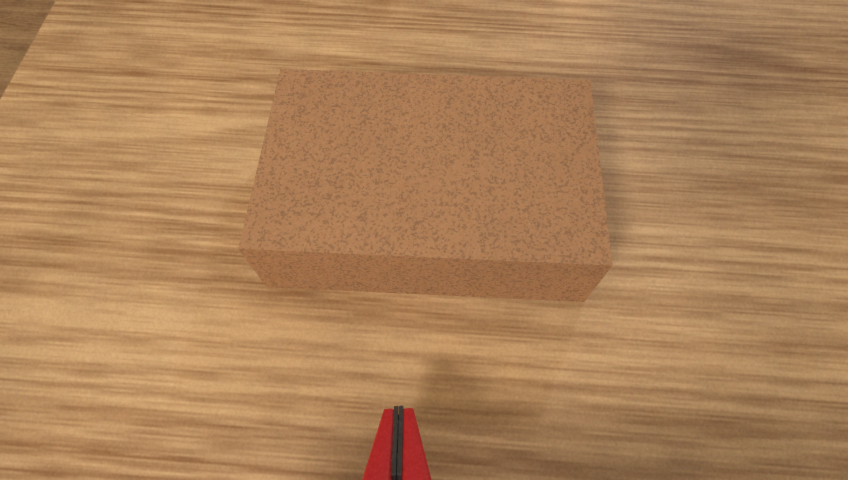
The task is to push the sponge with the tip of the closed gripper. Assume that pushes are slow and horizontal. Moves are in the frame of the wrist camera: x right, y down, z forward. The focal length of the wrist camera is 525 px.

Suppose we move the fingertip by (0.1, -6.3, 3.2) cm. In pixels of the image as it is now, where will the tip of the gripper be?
(409, 175)

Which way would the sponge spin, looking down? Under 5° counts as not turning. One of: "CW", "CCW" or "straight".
CW

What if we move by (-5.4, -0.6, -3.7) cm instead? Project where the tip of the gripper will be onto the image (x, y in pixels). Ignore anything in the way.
(64, 469)
